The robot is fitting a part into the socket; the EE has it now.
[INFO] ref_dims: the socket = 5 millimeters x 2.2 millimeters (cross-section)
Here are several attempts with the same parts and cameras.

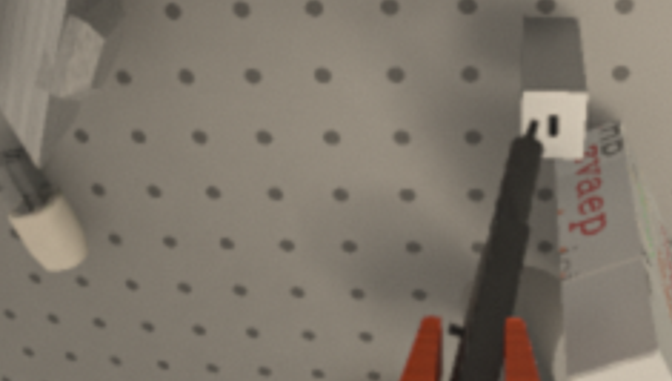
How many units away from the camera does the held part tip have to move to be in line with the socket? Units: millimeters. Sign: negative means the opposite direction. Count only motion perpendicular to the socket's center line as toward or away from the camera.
7.0
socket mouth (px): [553, 125]
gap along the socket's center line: 10.9 mm

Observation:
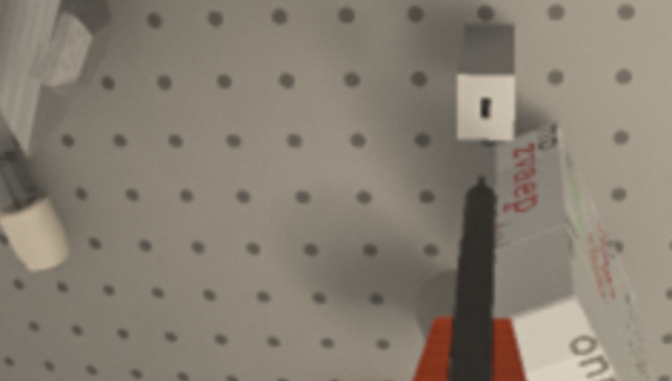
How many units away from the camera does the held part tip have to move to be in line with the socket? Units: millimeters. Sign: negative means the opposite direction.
-2.6
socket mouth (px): [485, 108]
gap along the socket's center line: 27.5 mm

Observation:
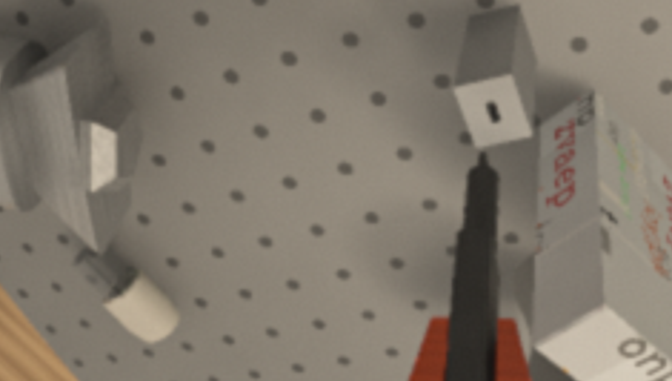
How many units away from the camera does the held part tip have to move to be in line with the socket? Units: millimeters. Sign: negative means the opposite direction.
1.2
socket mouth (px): [493, 112]
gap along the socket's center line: 18.4 mm

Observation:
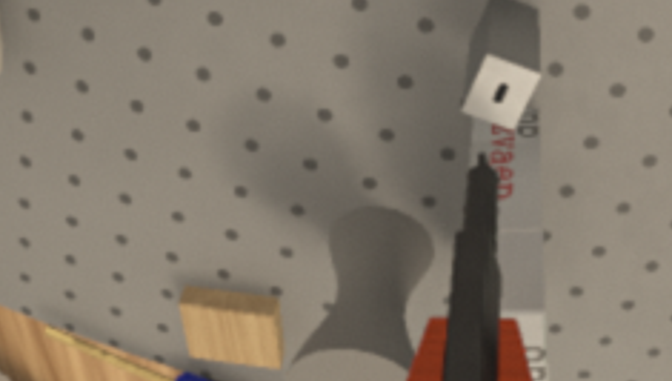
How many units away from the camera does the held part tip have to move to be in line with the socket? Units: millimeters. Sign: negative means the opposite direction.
2.3
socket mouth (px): [500, 93]
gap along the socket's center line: 28.0 mm

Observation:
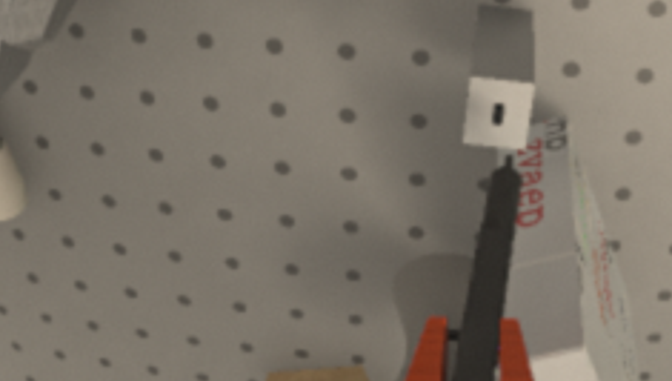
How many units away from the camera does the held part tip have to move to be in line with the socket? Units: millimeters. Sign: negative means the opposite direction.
-3.6
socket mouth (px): [498, 114]
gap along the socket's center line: 10.8 mm

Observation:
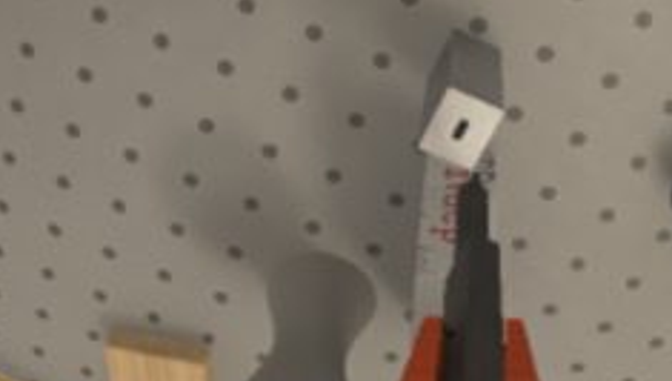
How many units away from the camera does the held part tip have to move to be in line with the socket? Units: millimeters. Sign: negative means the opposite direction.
-2.1
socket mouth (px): [460, 129]
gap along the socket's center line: 16.0 mm

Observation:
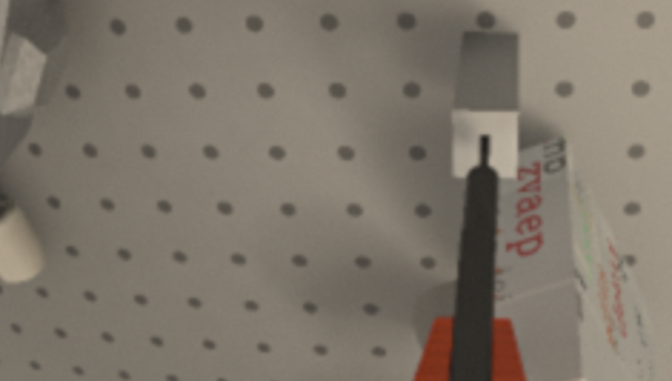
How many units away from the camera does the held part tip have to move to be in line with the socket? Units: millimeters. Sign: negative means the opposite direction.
0.0
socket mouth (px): [485, 145]
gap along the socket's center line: 5.3 mm

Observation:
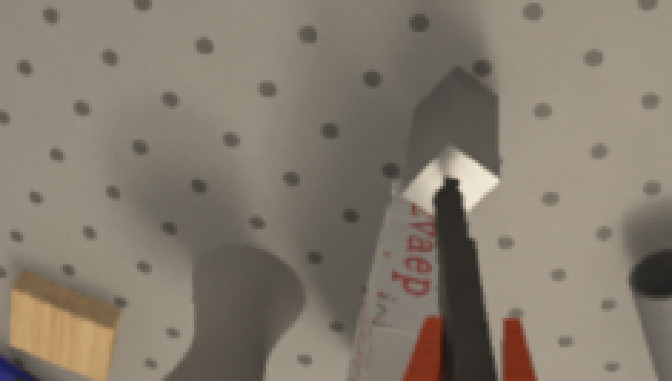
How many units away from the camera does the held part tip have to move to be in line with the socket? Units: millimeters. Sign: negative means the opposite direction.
2.2
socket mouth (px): [449, 187]
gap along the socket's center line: 2.6 mm
